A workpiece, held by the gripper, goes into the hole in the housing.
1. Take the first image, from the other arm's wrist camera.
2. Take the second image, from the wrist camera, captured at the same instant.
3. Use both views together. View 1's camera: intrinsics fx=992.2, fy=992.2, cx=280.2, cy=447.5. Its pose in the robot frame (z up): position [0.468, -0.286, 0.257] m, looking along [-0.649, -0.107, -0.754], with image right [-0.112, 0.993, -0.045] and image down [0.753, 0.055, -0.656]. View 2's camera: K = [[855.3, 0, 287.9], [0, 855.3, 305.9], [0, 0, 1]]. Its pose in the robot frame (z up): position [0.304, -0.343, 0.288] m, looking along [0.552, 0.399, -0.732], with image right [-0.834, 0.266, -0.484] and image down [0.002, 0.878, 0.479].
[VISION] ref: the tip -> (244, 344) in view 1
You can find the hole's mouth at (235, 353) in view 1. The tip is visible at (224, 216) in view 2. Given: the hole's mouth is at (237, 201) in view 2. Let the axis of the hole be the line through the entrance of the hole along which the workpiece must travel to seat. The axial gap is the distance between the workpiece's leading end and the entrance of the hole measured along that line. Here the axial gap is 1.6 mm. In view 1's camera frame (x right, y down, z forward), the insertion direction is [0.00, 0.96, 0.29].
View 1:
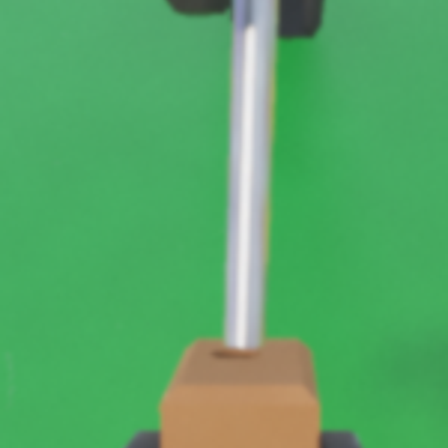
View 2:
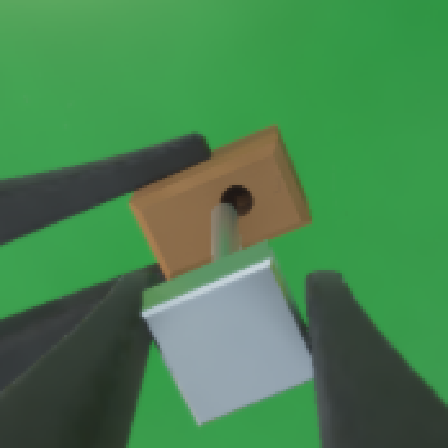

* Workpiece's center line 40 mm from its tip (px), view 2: (231, 316)
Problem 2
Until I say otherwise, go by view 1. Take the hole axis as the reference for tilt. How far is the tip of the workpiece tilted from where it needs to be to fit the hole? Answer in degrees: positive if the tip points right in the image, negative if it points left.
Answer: -2°
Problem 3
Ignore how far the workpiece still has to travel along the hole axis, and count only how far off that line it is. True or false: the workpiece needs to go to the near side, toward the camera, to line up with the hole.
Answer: False
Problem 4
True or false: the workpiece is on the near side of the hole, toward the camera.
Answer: True
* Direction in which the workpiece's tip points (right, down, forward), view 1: [-0.04, 0.97, 0.24]
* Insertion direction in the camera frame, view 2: [-0.03, -0.39, 0.92]
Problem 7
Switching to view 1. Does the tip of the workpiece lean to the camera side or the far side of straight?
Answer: It leans to the camera side, by 3°.
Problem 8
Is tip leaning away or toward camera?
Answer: toward
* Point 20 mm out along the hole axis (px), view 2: (233, 239)
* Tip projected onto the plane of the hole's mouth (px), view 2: (224, 213)
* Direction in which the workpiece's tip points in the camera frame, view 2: [-0.09, -0.40, 0.91]
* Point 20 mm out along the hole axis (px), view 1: (232, 167)
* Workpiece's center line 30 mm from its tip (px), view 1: (254, 49)
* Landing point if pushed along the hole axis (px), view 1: (244, 358)
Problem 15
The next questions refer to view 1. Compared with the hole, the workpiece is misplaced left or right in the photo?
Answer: Right
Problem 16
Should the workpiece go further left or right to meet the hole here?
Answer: left
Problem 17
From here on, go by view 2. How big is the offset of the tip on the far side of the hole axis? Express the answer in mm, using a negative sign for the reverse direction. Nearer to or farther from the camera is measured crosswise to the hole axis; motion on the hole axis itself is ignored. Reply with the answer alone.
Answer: 2
